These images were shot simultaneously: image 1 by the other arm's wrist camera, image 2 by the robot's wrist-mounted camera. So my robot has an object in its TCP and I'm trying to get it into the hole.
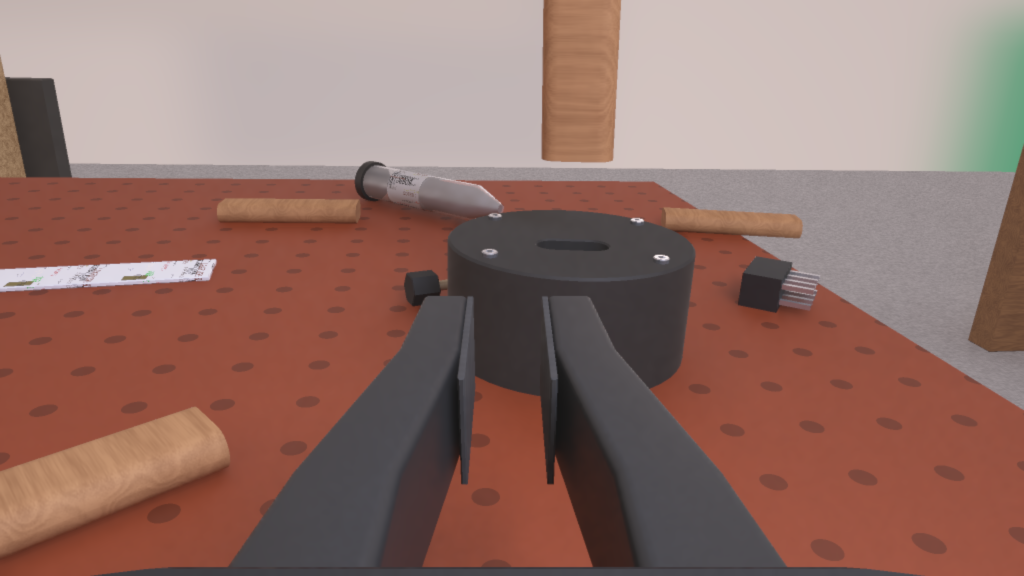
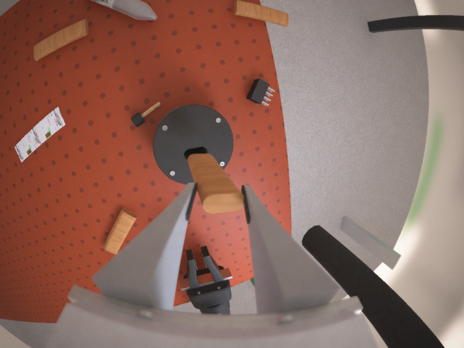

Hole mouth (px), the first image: (572, 244)
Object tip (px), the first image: (576, 158)
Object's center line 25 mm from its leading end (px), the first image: (579, 90)
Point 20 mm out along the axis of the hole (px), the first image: (576, 194)
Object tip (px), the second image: (200, 159)
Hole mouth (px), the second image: (195, 153)
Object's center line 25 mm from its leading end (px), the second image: (205, 167)
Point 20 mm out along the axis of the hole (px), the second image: (198, 158)
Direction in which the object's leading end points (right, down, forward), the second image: [-0.31, -0.36, 0.88]
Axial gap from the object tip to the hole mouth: 33 mm
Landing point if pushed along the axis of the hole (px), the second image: (195, 152)
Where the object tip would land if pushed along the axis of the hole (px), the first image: (571, 243)

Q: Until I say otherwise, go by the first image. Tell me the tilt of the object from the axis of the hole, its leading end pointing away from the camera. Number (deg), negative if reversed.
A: 1

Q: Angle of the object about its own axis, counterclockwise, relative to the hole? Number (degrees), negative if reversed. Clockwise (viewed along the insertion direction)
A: -8

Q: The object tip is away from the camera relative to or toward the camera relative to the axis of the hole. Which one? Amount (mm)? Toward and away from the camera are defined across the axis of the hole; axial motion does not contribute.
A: 2 mm away

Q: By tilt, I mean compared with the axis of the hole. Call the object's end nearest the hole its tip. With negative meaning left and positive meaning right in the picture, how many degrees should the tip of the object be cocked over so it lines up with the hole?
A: -2°

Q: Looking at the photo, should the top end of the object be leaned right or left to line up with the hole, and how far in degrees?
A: Right, 2°
